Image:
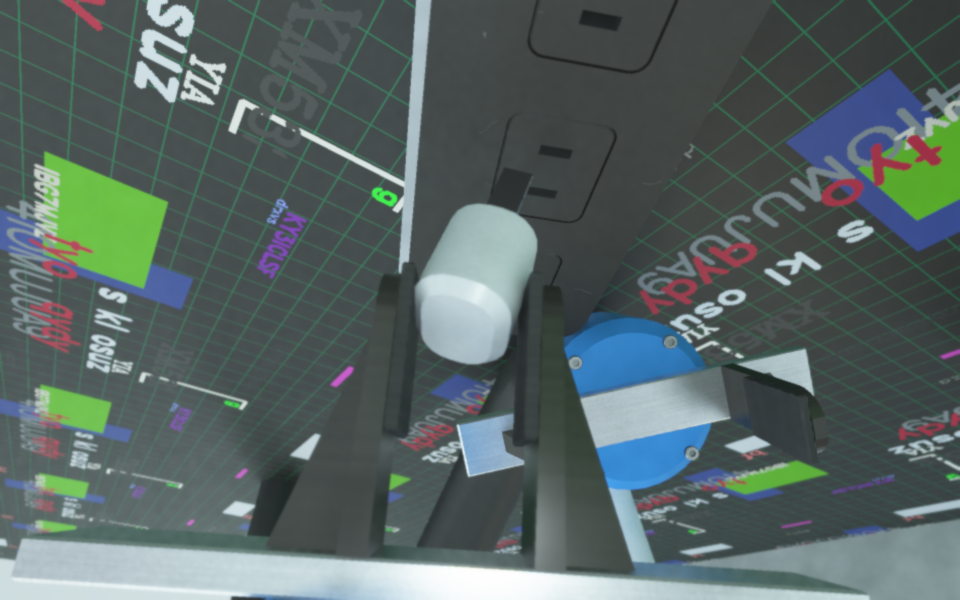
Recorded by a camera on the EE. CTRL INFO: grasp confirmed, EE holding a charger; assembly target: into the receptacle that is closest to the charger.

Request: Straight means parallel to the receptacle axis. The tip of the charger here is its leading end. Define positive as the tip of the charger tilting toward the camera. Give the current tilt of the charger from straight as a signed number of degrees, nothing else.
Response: -7

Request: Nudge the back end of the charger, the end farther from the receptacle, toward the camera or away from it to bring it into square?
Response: Away from it

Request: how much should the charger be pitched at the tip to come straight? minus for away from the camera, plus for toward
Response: +7°

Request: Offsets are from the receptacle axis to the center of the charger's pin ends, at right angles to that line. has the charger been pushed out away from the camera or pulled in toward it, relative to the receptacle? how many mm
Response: pulled in toward the camera, 4.3 mm

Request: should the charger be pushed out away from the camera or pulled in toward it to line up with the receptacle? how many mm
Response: pushed out away from the camera, 4.3 mm

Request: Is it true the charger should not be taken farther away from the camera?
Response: No

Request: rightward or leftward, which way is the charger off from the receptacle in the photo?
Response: leftward

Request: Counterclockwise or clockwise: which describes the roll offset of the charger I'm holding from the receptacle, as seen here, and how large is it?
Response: Counterclockwise, 6°.

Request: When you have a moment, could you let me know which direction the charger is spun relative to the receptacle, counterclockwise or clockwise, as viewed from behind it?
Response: Counterclockwise

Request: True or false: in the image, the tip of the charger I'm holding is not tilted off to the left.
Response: True

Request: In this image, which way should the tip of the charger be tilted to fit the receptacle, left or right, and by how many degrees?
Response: Left, 14 degrees
